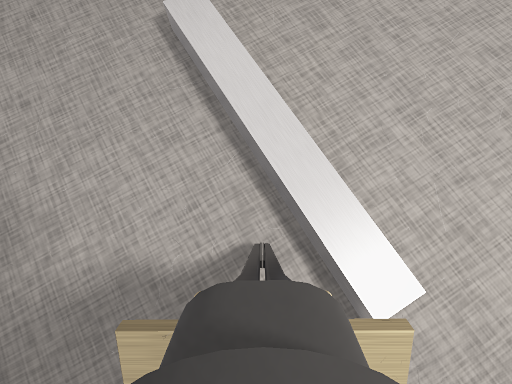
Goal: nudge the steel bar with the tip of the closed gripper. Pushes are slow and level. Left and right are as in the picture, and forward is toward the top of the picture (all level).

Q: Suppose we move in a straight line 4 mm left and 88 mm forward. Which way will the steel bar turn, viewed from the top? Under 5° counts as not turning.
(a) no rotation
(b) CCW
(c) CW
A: a
